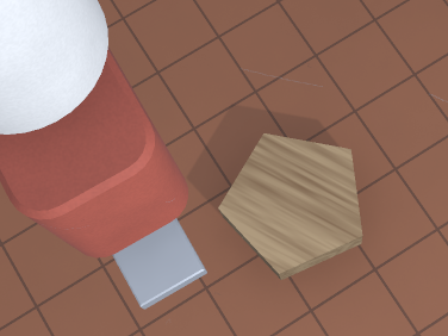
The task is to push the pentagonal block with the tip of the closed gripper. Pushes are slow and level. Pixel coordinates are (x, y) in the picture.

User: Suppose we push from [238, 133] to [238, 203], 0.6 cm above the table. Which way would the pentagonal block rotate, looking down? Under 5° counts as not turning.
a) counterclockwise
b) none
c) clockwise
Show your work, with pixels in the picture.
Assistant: In the picture, it goes mostly down.
The center of mass is at [295, 204].
The push's line passes left of the center of mass.
Pushing down, left of the center of mass, turns it counterclockwise.
Answer: a
